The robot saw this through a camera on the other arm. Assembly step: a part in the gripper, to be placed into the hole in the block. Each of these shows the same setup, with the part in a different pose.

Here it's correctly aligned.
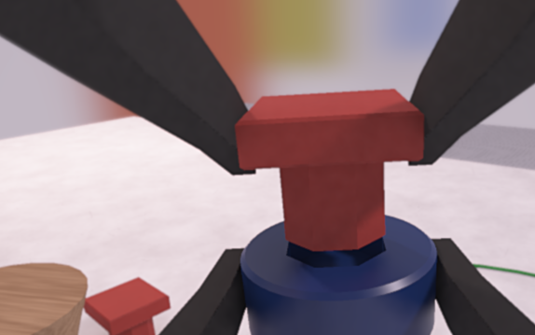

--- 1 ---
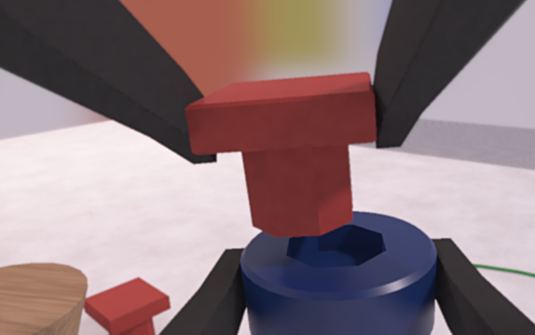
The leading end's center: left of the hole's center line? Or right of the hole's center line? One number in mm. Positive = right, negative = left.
-9.8
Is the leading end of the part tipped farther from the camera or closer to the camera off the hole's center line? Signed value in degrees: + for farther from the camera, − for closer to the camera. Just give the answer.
0
